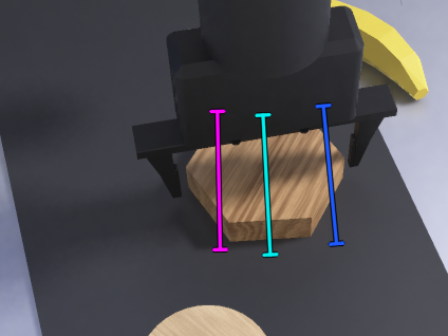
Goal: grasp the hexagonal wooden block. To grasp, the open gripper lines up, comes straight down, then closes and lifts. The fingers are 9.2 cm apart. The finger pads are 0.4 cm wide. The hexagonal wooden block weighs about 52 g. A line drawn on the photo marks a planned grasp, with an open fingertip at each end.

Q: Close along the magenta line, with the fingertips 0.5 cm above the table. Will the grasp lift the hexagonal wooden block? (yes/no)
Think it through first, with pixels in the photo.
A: Open fingertips: (217, 111) and (220, 249)
Way in: clear.
The fingers overlap it by 1.3 cm from their tips.
They meet a corner or a slope.
That's too steep for friction to hold.
Answer: no
